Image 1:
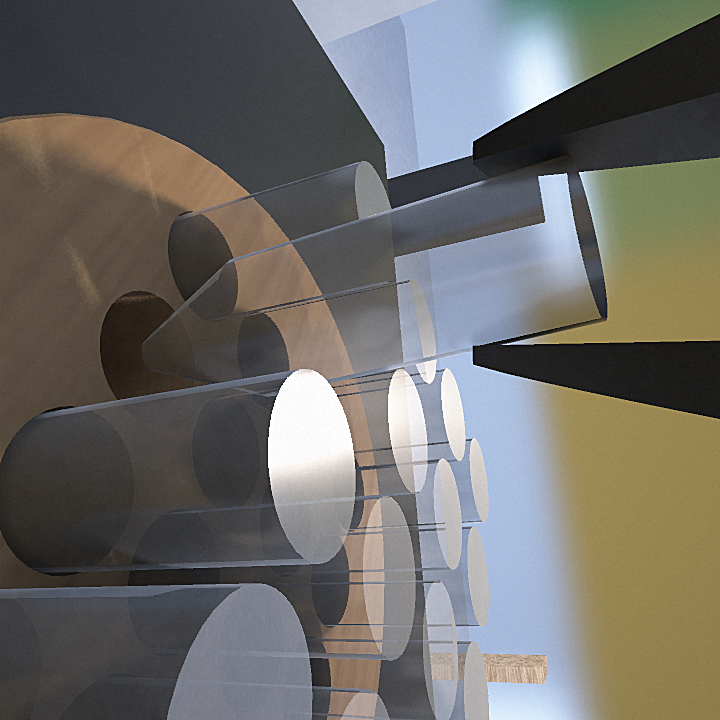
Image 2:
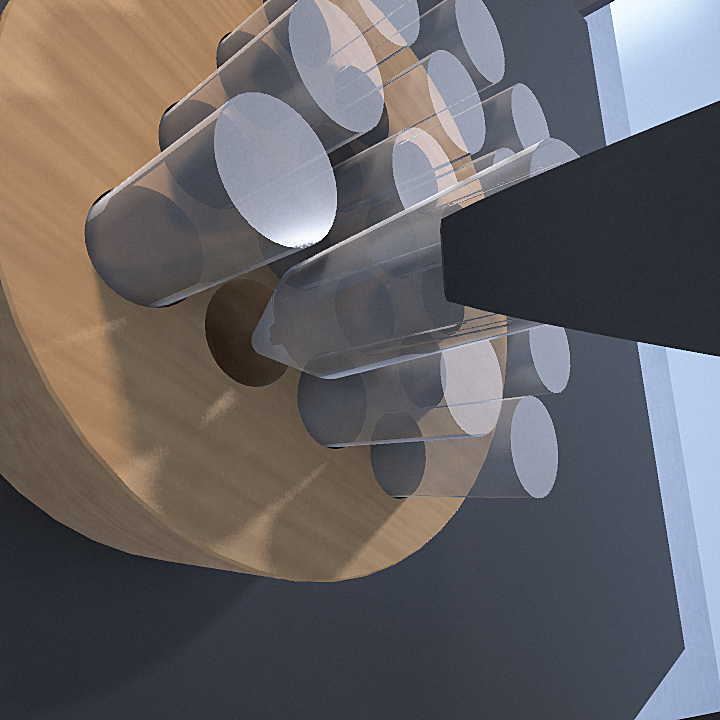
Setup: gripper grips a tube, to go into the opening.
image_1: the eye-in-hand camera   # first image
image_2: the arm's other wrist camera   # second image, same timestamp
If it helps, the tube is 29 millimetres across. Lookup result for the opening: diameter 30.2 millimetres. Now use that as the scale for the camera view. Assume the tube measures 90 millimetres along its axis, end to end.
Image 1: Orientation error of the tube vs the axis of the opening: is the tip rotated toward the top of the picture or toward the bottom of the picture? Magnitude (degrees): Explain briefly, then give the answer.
Tip at (152, 355)
50 mm back along its center line: (365, 298)
If it were straight, that would be at (364, 312)
The difference has a component of 14.2 px toward the top of the picture
At about 5.28 px/mm, that's 14.2 / 5.28 = 2.7 mm
Its back end leans asin(2.7 / 50) = 3° that way, so its tip points toward the bottom of the picture
So: 3° down
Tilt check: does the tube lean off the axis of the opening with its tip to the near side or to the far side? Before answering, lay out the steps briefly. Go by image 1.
Tip at (152, 355)
50 mm back along its center line: (365, 298)
If it were straight, that would be at (364, 312)
The difference has a component of 5.1 px to the far side
At about 1.74 px/mm, that's 5.1 / 1.74 = 2.9 mm
Its back end leans asin(2.9 / 50) = 3° that way, so its tip points to the near side
So: Near side
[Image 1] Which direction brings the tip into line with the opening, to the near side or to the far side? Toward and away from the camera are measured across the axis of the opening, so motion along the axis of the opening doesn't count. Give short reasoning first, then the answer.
Image 1: tip at (152, 355), opening at (152, 356)
Image 2: tip at (262, 342), opening at (252, 332)
Let g be the gap along the axis, d the offset away from image 1's camera, and s the offset downward in image 1
s ≈ -0.3 mm
In image 1 it looks 0.1 mm out along the axis: 0.76 g + 0.64 d = 0.1
In image 2 it looks 3.3 mm across the axis (down is positive): -1.0 d - 0.07 s = 3.3
Solving: g = 2.9 mm, d = -3.3 mm
So: Far side
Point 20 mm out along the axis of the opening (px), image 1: (226, 341)
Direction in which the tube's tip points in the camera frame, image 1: [-0.93, 0.22, 0.30]
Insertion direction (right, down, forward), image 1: [-0.92, 0.16, 0.35]
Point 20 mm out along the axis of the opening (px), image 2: (301, 318)
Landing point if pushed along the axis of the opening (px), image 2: (256, 344)
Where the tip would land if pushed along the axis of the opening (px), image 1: (142, 357)
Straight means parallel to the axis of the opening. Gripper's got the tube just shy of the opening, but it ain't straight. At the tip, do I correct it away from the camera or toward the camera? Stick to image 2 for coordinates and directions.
Toward
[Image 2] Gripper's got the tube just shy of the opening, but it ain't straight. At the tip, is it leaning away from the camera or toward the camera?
Away
